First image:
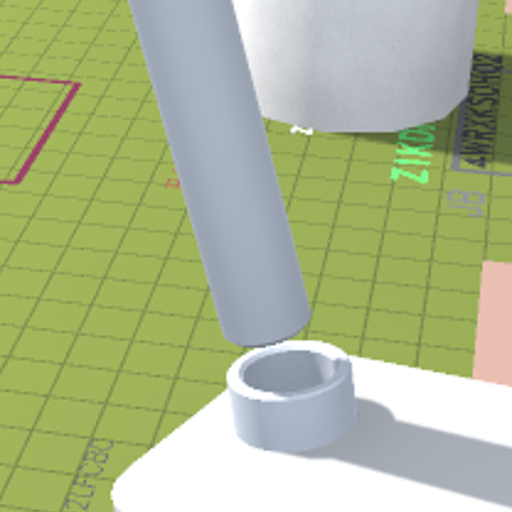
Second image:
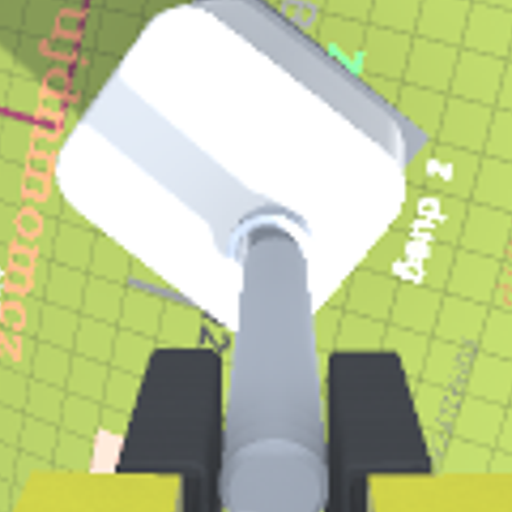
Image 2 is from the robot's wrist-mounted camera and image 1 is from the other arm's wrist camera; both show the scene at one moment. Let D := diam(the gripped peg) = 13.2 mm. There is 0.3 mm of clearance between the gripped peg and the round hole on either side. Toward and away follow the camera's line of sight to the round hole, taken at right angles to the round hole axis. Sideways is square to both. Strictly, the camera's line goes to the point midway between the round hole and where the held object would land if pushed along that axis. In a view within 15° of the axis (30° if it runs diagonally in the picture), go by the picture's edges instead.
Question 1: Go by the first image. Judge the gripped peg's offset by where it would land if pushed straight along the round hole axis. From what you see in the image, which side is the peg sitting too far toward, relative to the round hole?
The left

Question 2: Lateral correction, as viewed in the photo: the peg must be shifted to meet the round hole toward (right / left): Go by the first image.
Right

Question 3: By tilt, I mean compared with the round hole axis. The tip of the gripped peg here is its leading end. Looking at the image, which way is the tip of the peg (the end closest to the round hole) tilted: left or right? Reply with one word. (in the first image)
right
